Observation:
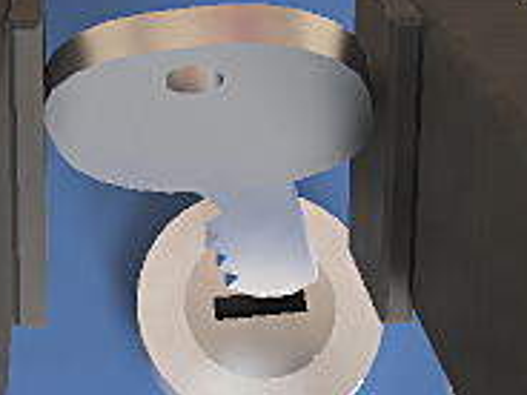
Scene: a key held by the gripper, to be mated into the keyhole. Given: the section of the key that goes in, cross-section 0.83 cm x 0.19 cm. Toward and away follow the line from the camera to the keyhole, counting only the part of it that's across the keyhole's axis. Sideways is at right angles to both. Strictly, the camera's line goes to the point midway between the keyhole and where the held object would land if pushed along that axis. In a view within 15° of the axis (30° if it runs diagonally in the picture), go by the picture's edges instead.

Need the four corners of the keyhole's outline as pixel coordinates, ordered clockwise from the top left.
x=212, y=297, x=303, y=288, x=307, y=311, x=215, y=320
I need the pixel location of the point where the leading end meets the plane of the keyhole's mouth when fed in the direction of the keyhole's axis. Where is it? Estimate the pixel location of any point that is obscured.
x=262, y=320
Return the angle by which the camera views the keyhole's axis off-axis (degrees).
18
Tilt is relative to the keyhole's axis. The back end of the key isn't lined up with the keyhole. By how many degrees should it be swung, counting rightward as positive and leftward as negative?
+13°
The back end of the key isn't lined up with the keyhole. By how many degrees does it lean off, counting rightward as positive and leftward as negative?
-13°
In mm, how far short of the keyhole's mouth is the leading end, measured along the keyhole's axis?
10.5 mm
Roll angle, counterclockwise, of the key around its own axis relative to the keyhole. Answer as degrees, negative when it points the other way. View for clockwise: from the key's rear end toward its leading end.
-5
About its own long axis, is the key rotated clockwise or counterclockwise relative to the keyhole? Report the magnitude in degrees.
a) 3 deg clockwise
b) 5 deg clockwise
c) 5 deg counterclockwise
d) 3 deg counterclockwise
b
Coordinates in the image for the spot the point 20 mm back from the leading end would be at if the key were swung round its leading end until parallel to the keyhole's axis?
x=299, y=206
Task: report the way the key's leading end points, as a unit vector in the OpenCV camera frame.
[0.23, 0.49, 0.84]
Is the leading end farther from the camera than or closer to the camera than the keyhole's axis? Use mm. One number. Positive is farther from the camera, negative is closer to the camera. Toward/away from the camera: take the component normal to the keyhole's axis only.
-1.4
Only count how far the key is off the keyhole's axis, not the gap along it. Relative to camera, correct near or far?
Far
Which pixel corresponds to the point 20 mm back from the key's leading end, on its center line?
x=241, y=195
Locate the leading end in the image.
x=273, y=285
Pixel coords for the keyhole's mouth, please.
x=259, y=304
